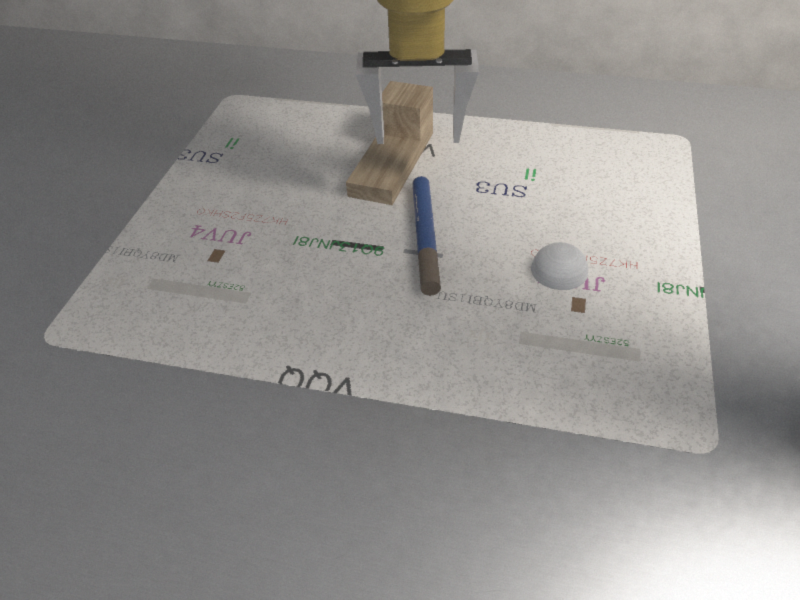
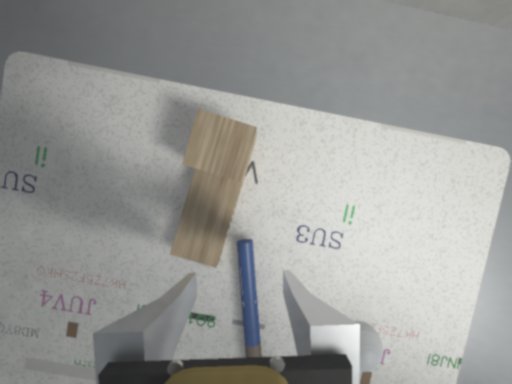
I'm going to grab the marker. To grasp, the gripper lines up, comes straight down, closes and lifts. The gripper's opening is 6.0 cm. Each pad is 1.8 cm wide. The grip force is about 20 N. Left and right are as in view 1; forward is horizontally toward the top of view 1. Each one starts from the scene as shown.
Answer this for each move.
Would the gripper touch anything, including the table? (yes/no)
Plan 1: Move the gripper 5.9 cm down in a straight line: yes
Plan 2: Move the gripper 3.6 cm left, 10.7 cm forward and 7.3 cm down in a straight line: yes
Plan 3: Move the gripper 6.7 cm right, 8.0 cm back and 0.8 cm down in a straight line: no
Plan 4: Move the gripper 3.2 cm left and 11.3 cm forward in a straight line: no
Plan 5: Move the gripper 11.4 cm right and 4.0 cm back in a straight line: no
